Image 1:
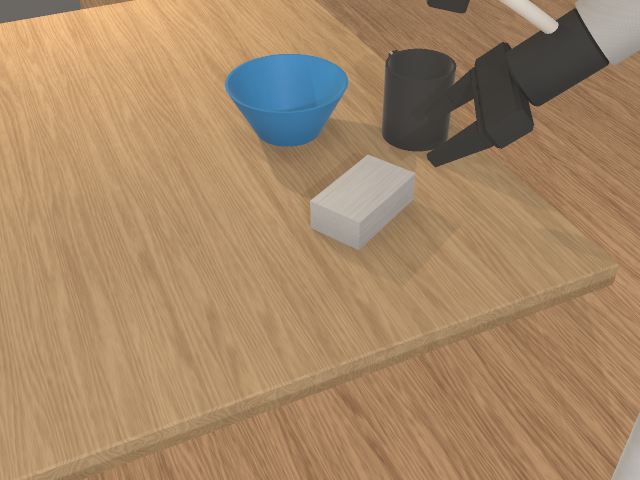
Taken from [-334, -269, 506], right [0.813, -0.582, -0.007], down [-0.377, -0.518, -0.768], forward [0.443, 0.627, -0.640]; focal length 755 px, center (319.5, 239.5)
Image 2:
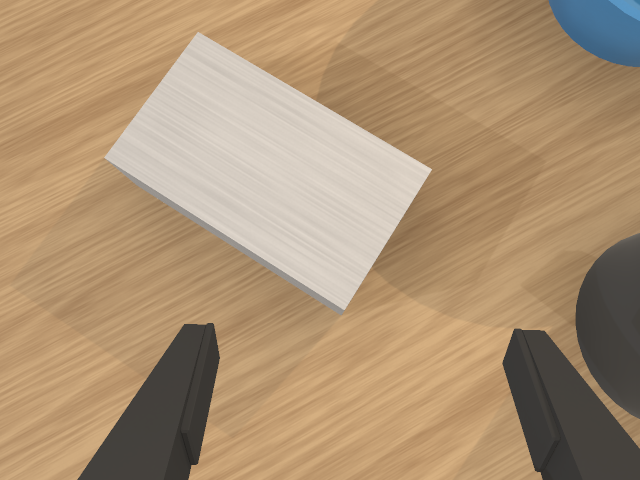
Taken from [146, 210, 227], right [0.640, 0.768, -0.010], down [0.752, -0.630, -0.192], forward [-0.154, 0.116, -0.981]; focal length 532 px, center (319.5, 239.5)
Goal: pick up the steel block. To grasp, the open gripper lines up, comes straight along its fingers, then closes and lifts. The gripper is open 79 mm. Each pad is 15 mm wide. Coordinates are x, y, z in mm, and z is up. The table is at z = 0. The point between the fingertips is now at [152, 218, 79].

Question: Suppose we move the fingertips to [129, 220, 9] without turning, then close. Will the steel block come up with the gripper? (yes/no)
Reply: no

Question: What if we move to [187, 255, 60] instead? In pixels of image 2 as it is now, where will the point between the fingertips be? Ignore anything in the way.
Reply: [526, 354]

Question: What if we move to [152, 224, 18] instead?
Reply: [363, 332]

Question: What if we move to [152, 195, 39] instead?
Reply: [302, 387]

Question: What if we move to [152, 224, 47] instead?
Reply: [369, 331]

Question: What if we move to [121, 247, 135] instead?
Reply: [395, 108]

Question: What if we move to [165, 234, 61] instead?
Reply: [427, 343]

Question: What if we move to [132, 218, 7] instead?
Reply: [318, 305]
